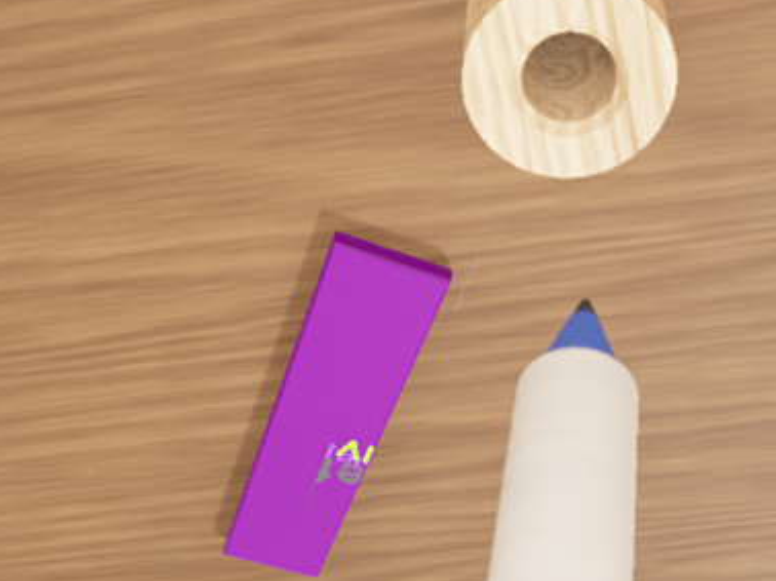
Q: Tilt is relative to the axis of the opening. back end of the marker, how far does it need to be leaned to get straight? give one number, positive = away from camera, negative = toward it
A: +2°

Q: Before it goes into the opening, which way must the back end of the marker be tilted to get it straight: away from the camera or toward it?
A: The back end must be tilted 2° away from the camera.

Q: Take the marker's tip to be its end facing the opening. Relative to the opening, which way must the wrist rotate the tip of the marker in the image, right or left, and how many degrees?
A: Left, 6 degrees

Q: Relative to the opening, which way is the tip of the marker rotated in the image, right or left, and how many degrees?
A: Right, 6 degrees

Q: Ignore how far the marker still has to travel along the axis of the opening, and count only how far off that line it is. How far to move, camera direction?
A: 8.0 mm toward the camera.

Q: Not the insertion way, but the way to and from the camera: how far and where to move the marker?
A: 8.0 mm closer to the camera
